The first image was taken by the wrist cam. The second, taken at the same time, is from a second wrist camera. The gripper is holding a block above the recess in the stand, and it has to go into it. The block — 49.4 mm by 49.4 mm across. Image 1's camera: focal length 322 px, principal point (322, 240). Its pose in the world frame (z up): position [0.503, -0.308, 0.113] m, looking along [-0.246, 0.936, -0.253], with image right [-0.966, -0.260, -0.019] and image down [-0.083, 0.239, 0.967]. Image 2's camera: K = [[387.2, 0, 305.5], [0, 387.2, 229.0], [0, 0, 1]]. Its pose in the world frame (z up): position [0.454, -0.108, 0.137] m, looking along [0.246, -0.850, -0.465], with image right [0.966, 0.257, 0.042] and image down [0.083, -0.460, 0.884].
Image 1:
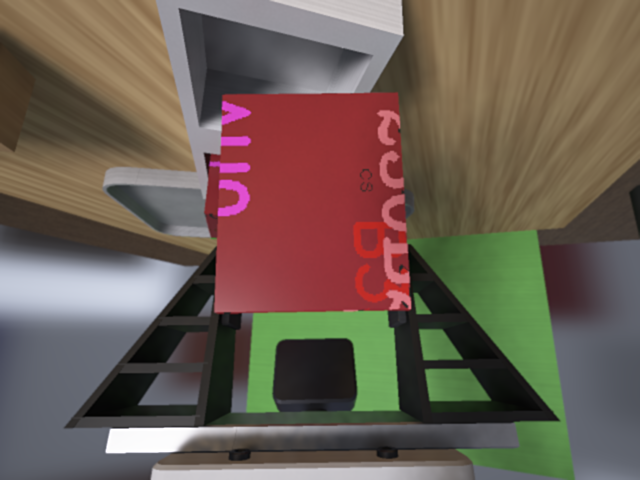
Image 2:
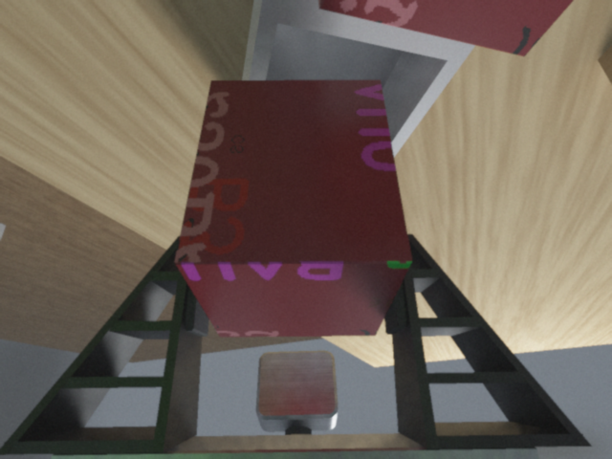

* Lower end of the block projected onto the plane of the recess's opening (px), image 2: (296, 109)
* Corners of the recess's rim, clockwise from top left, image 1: (178, 7), (373, 55), (325, 147), (199, 127)
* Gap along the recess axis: 1.51 cm
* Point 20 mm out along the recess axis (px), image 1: (268, 145)
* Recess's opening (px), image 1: (272, 97)
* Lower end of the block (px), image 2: (297, 141)
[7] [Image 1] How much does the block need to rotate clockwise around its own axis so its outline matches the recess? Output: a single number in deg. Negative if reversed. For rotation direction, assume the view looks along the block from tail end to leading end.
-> 15
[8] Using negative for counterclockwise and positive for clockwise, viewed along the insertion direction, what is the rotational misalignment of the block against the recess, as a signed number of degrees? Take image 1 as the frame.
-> -15°
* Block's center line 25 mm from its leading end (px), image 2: (296, 199)
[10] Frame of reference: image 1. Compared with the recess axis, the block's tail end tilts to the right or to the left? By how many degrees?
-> 3° right
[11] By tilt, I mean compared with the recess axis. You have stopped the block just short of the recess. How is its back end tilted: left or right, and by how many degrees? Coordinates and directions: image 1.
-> Right, 3°
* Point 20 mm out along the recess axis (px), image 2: (342, 152)
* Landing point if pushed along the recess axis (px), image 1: (313, 99)
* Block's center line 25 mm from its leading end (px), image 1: (313, 202)
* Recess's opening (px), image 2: (337, 109)
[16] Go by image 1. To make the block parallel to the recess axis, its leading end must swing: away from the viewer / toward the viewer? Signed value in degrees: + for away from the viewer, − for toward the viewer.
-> 5
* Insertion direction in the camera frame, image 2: [-0.04, -0.88, 0.47]
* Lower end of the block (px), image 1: (312, 135)
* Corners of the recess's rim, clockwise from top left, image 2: (277, 23), (447, 60), (376, 164), (251, 147)
